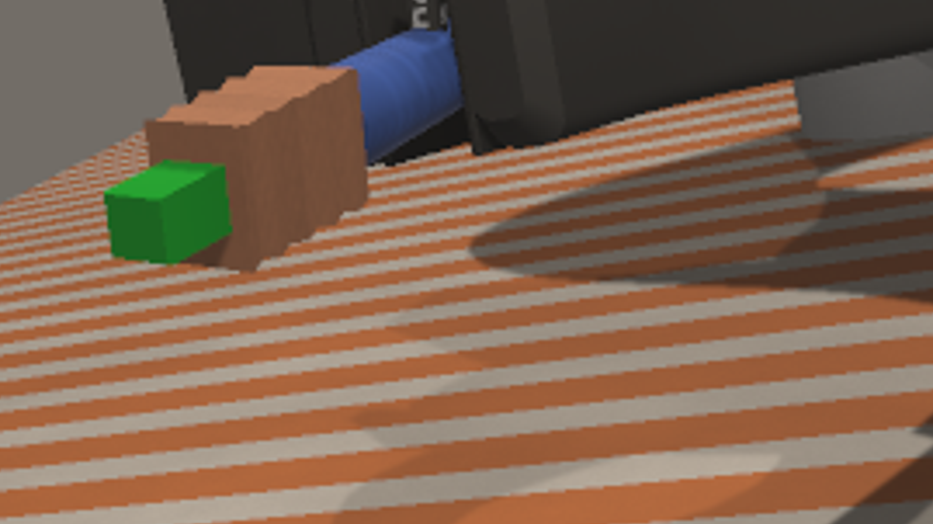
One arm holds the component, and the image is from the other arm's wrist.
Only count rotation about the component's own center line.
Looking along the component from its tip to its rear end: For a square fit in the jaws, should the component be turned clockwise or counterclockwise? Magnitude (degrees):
counterclockwise, 11°
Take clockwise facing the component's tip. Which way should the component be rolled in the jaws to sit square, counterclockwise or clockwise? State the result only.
counterclockwise
